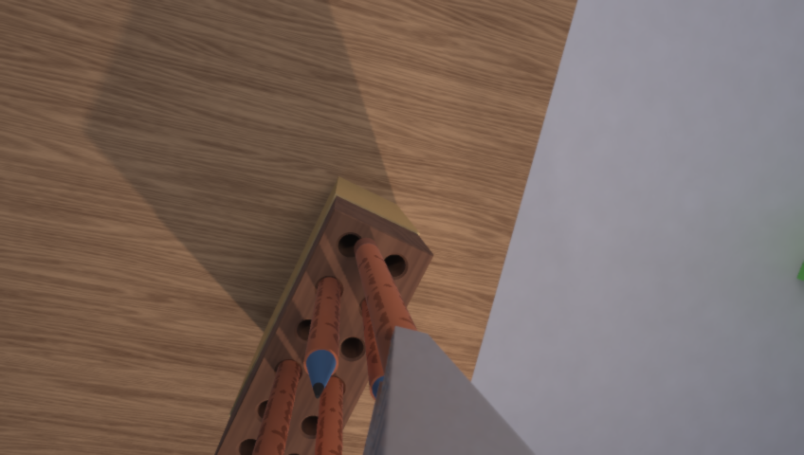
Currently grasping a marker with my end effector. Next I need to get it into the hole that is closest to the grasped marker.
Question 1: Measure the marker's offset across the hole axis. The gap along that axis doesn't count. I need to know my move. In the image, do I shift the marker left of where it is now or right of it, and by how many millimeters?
Left of it, 7.2 mm

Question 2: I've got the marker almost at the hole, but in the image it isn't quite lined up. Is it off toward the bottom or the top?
bottom

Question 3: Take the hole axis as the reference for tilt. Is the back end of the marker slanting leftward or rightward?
It slants rightward.

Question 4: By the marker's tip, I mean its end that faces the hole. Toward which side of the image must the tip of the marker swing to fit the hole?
Right
